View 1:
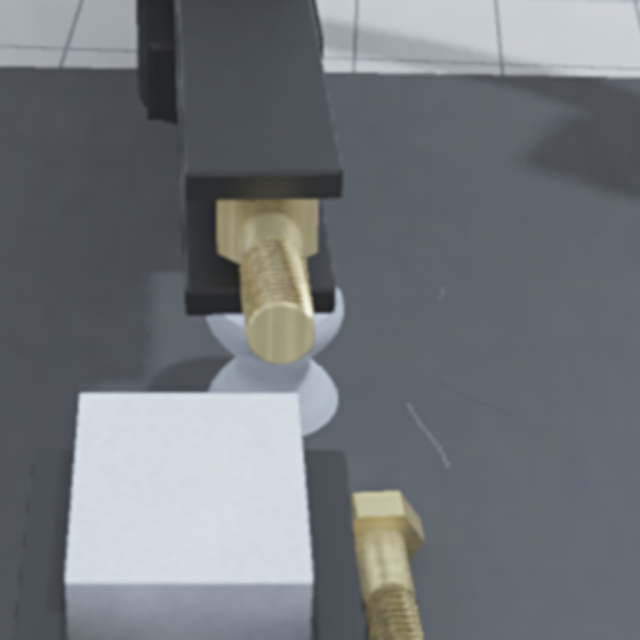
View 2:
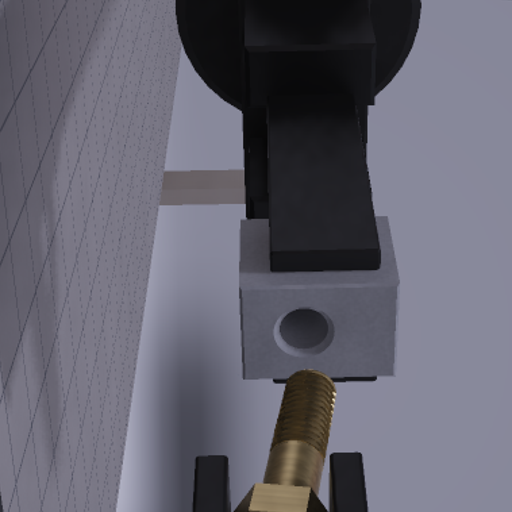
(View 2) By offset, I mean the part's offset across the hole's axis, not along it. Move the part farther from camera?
Yes

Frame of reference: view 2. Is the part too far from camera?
No

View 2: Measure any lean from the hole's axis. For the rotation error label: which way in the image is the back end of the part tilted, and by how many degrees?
Left, 9°

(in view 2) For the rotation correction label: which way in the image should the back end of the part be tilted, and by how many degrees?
Right, 9°
